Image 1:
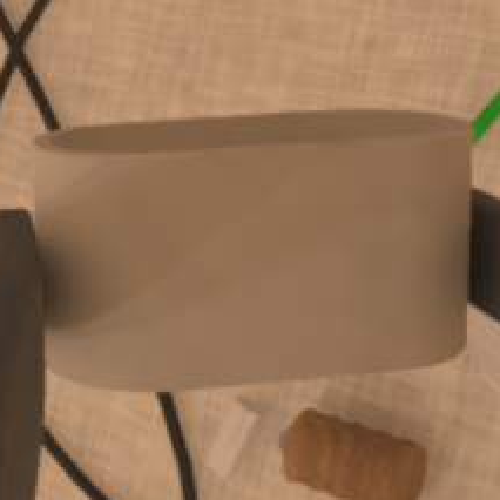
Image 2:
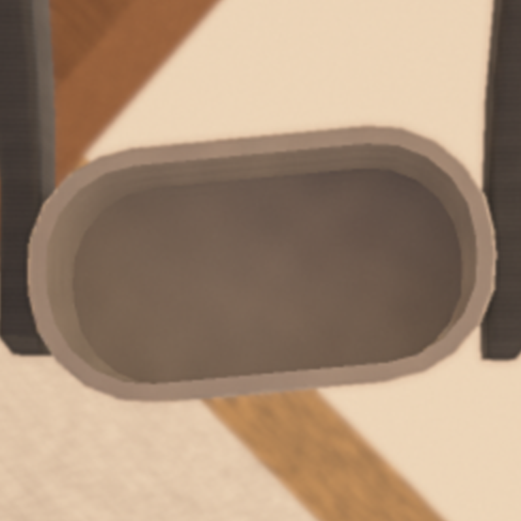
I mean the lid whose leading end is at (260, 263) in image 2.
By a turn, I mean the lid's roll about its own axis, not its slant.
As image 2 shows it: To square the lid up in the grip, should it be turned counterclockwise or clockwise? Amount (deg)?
clockwise, 6°
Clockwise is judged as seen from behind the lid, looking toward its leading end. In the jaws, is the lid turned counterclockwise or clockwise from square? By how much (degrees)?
clockwise, 6°
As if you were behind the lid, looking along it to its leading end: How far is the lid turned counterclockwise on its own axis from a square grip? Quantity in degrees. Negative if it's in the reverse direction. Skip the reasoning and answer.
-6
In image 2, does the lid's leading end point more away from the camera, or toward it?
toward
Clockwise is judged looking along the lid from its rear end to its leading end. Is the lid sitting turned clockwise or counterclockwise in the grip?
clockwise
